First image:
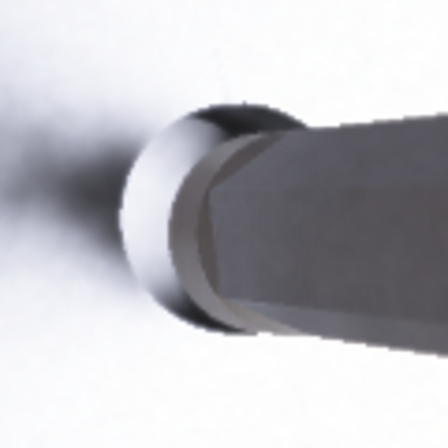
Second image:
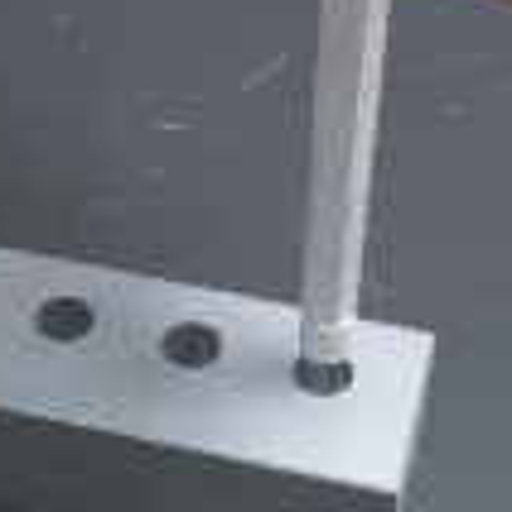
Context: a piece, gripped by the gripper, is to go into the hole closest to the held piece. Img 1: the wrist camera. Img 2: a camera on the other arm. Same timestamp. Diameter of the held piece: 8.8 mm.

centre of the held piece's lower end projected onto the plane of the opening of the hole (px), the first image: (238, 233)
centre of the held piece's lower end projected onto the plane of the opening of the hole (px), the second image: (323, 375)
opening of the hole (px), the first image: (239, 219)
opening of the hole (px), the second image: (322, 372)
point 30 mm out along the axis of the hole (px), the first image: (359, 215)
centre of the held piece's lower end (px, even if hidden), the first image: (263, 233)
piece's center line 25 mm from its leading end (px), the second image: (334, 244)
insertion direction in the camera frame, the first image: [-0.28, 0.00, 0.96]
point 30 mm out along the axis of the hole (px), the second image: (332, 250)
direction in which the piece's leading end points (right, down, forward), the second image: [-0.01, 0.65, 0.76]
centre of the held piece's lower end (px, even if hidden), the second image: (325, 348)
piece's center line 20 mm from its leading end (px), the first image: (344, 235)
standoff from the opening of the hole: 7.1 mm
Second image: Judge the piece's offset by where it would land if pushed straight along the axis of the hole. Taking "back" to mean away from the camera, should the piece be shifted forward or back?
back
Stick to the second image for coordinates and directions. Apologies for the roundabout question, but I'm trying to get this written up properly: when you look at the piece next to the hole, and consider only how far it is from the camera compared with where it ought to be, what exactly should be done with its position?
Move it farther from the camera
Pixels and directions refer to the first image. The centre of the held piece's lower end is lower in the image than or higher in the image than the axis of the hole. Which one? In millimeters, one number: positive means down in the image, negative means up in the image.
0.7
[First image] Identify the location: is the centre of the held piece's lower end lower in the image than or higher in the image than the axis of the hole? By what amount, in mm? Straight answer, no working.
0.7 mm lower
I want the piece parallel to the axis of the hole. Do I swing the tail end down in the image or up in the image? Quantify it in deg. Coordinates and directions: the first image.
0°
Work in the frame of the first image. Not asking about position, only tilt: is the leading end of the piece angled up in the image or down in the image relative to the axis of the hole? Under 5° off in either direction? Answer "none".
none
